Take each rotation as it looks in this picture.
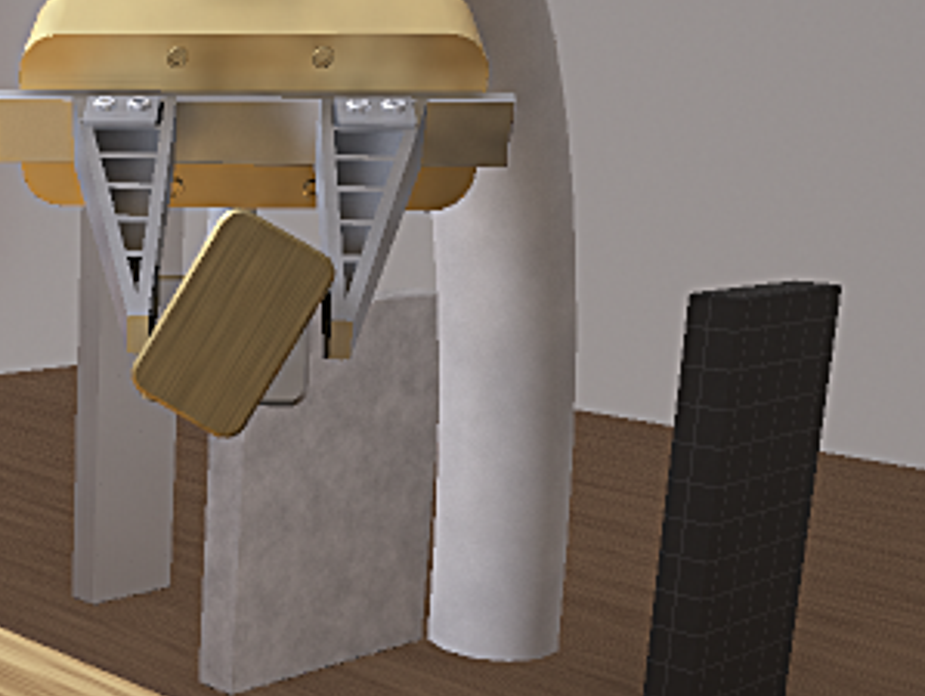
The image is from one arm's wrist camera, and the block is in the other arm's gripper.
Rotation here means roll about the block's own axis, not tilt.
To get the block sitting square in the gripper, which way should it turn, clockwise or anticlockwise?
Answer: Anticlockwise
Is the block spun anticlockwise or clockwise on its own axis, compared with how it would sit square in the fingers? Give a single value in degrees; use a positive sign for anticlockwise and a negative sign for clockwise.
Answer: -29
